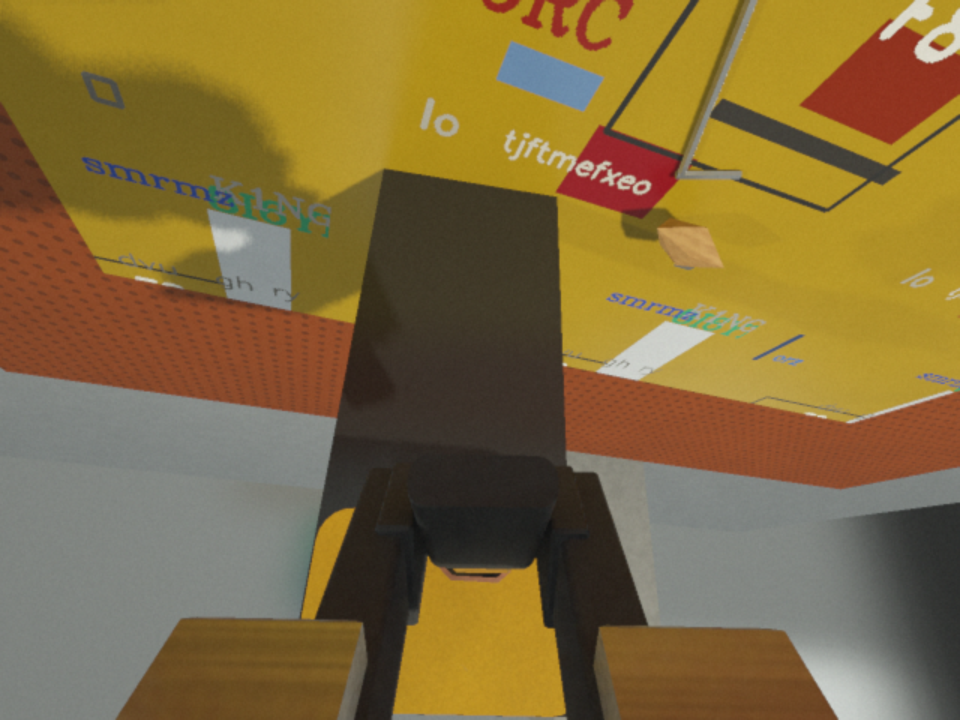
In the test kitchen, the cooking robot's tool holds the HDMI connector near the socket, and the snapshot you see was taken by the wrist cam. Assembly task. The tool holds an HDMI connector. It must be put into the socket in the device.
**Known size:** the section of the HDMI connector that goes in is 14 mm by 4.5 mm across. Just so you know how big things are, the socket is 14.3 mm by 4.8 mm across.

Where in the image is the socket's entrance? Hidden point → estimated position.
(475, 564)
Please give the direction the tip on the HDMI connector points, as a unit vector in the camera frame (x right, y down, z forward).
[0.00, 0.59, 0.81]
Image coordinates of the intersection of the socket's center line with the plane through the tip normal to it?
(485, 561)
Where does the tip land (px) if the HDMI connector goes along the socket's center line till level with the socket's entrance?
(471, 564)
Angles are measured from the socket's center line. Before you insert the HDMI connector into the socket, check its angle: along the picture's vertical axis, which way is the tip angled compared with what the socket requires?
Down
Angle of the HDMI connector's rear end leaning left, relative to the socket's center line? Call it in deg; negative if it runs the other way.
9.5
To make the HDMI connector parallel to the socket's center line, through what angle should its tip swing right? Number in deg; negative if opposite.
-9.5
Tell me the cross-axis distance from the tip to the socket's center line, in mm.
0.8 mm
